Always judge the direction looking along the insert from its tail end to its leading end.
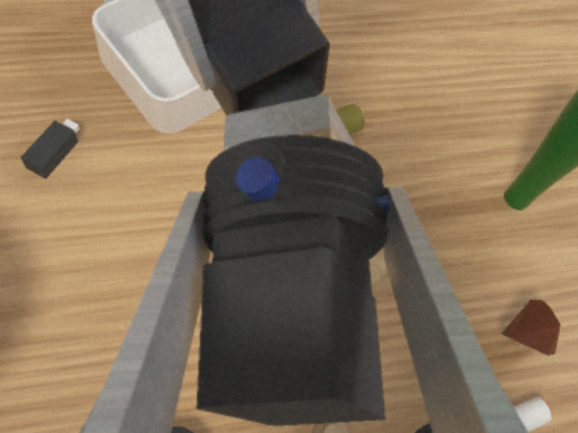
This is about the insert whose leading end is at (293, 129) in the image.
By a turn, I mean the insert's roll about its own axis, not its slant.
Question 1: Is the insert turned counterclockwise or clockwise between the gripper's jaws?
counterclockwise
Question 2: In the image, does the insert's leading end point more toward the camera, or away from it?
away
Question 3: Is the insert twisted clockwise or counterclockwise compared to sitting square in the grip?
counterclockwise
